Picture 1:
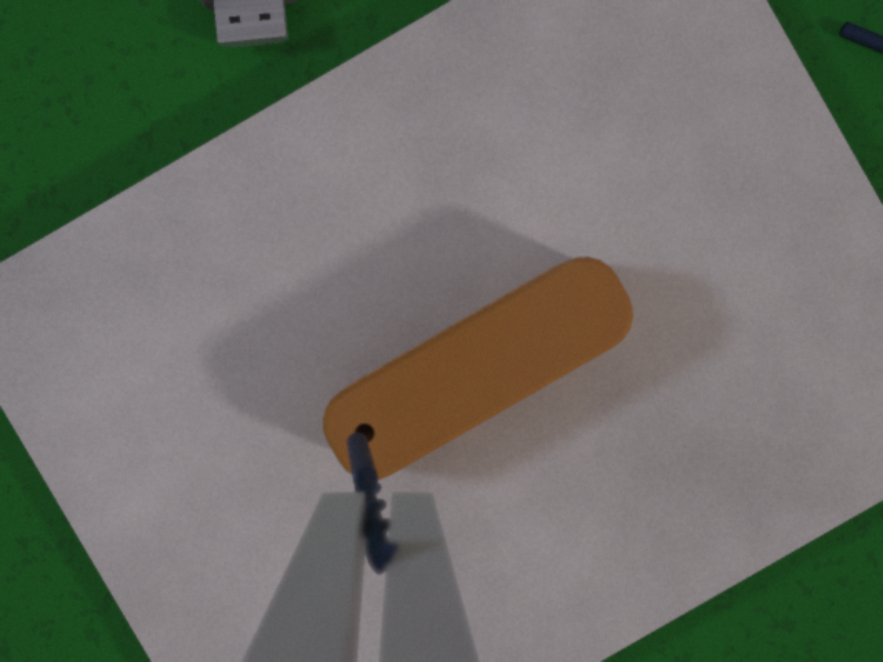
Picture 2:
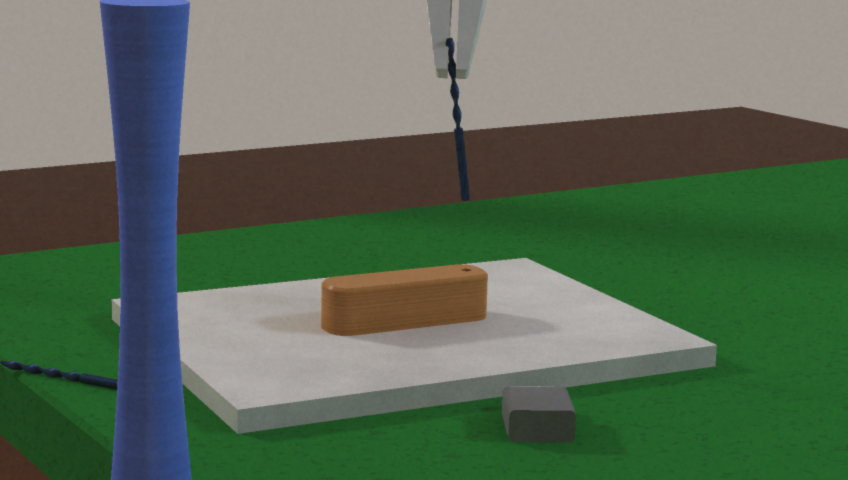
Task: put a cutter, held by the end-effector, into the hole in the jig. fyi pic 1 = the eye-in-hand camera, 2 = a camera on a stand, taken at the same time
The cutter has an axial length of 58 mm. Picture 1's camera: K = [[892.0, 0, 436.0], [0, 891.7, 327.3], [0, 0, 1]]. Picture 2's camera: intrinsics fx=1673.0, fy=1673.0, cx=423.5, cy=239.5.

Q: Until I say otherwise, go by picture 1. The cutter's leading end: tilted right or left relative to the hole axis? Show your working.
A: Leading end at (356, 442)
50 mm back along its center line: (378, 532)
If it were straight, that would be at (312, 515)
The difference has a component of 65.2 px right
At about 9.85 px/mm, that's 65.2 / 9.85 = 6.6 mm
Its back end leans asin(6.6 / 50) = 8° that way, so its leading end points left
=> Left
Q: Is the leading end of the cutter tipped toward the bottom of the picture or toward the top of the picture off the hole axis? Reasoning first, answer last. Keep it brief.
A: Leading end at (356, 442)
50 mm back along its center line: (378, 532)
If it were straight, that would be at (312, 515)
The difference has a component of 17.9 px toward the bottom of the picture
At about 9.8 px/mm, that's 17.9 / 9.8 = 1.8 mm
Its back end leans asin(1.8 / 50) = 2° that way, so its leading end points toward the top of the picture
=> Up
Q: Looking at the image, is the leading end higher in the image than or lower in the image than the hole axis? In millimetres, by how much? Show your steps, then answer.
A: Leading end at (356, 442), hole at (364, 433)
Gap along the axis ≈ 26.3 mm
Pushed straight in, it lands at (369, 421)
Its miss has a component of 12.0 px toward the top of the picture
Scale that way ≈ 5.34 px/mm
Offset = 12.0 / 5.34 = 2.2 mm
=> Higher, 2.2 mm
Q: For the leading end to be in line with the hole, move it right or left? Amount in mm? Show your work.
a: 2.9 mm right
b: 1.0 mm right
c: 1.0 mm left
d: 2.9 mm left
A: Leading end at (356, 442), hole at (364, 433)
Gap along the axis ≈ 26.3 mm
Pushed straight in, it lands at (369, 421)
Its miss has a component of 5.1 px right
Scale that way ≈ 5.35 px/mm
Offset = 5.1 / 5.35 = 1.0 mm
=> c
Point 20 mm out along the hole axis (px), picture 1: (354, 450)
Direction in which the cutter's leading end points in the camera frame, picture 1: [-0.13, -0.06, 0.99]
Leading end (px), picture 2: (465, 200)
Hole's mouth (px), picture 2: (466, 270)
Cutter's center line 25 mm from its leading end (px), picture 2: (458, 131)
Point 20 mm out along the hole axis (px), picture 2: (468, 216)
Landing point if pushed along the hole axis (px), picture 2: (463, 271)
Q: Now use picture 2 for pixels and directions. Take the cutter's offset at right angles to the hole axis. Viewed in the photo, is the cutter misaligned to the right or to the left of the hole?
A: Left
